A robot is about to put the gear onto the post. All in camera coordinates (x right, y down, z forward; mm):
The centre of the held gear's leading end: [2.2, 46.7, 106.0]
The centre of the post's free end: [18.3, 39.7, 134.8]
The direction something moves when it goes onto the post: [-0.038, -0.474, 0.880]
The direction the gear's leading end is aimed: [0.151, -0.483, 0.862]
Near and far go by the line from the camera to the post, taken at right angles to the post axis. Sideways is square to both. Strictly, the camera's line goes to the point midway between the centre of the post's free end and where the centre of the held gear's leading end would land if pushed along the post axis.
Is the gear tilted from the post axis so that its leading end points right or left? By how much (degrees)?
11 deg right
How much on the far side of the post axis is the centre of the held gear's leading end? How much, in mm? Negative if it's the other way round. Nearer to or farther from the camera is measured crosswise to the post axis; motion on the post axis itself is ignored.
-10
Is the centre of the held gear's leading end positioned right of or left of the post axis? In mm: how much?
16 mm left
